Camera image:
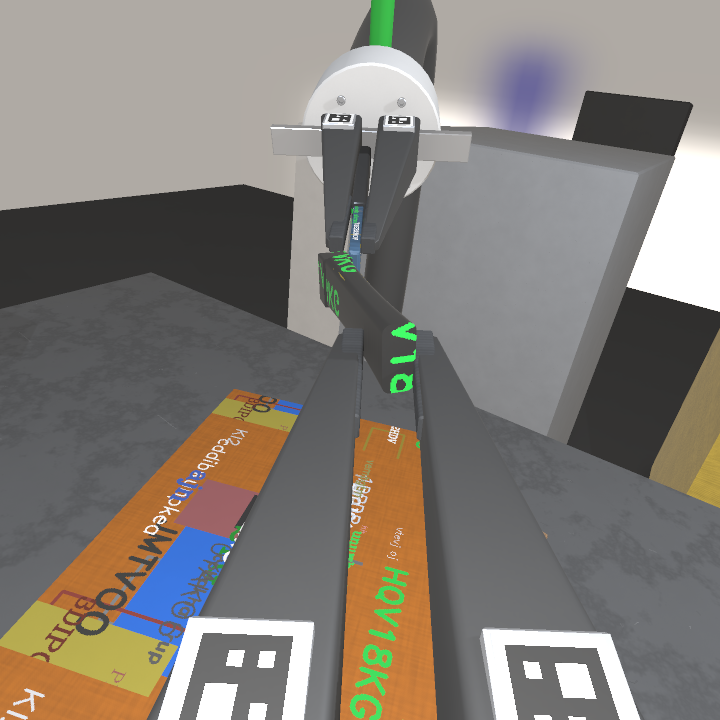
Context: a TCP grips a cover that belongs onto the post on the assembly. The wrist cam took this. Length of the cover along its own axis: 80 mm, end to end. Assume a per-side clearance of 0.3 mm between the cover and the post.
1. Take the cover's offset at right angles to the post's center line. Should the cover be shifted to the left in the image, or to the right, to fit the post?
It should be shifted to the right.
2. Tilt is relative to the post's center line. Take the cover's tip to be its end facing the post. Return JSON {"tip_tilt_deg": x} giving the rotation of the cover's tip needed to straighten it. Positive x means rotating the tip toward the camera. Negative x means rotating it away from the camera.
{"tip_tilt_deg": 19.3}
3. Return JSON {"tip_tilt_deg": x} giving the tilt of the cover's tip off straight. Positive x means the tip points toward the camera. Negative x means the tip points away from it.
{"tip_tilt_deg": -19.3}
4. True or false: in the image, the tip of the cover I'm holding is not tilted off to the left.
False
